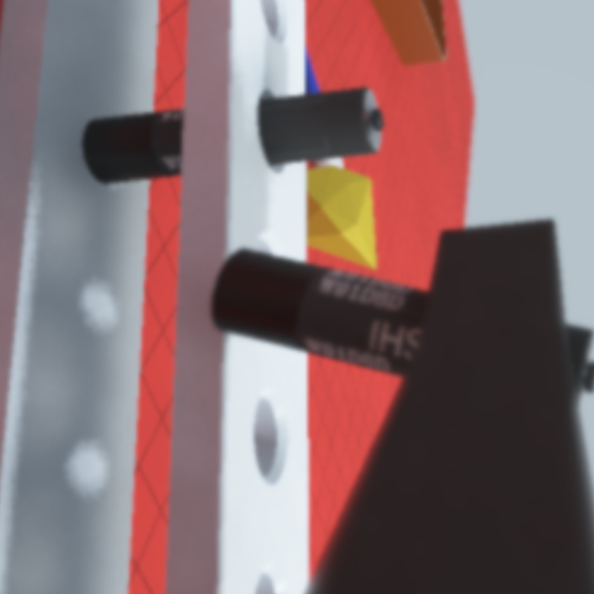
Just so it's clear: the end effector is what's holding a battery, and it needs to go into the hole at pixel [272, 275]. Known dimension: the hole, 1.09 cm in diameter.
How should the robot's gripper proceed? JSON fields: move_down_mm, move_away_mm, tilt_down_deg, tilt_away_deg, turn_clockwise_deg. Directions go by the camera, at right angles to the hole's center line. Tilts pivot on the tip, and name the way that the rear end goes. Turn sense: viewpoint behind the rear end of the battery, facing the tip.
{"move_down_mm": -1.3, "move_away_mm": 21.5, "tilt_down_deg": -18, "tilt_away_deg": 5, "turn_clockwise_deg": 0}

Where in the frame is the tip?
(231, 288)

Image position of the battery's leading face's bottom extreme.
(223, 329)

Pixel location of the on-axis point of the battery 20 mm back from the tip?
(386, 326)

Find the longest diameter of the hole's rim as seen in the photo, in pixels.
74

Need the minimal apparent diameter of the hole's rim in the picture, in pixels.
26

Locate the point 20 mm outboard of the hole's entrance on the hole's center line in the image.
(406, 261)

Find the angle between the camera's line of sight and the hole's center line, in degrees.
70

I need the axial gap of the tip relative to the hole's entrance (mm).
2.6

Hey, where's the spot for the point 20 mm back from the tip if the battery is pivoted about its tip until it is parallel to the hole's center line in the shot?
(393, 272)

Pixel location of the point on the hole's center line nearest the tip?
(289, 273)

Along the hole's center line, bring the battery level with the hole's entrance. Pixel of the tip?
(211, 290)

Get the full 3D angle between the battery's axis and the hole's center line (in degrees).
19
